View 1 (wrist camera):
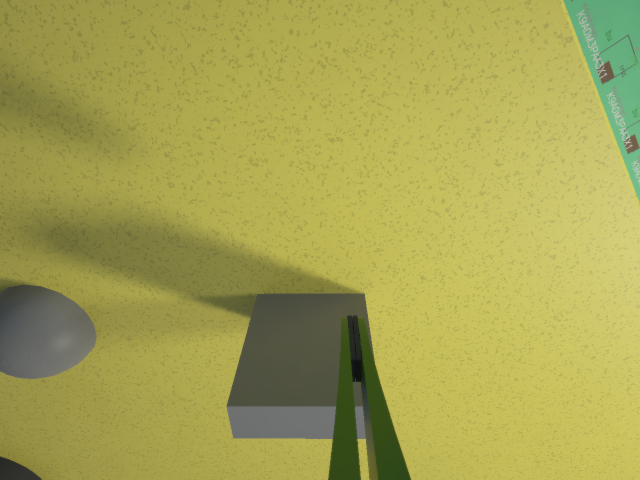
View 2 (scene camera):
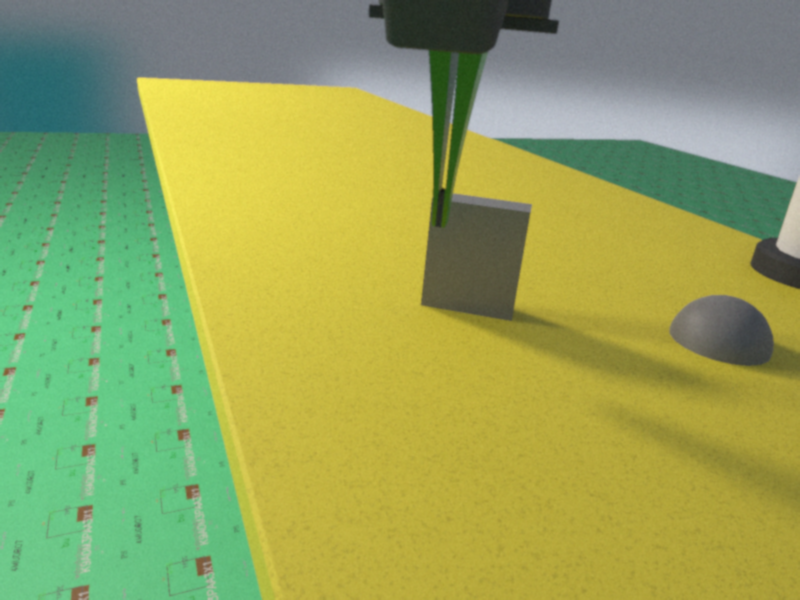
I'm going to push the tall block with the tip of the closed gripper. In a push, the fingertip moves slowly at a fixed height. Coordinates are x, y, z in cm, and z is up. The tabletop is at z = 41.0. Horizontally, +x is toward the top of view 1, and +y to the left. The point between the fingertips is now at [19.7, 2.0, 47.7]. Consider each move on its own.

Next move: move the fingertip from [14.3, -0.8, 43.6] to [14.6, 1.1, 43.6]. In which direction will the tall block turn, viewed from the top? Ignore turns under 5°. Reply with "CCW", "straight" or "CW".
straight

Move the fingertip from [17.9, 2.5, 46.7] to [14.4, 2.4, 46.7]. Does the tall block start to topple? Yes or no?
Yes

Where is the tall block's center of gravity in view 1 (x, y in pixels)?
[308, 355]

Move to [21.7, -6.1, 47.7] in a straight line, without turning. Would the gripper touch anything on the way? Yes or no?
No

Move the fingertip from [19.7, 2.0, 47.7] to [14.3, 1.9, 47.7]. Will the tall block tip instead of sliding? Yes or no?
Yes

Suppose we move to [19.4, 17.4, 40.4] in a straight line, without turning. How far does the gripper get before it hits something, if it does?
About 15.7 cm

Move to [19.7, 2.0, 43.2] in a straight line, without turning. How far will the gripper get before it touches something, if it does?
All the way

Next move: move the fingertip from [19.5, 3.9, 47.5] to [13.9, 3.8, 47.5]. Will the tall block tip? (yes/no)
yes

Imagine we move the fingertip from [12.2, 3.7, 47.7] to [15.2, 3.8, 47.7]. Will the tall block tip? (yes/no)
yes
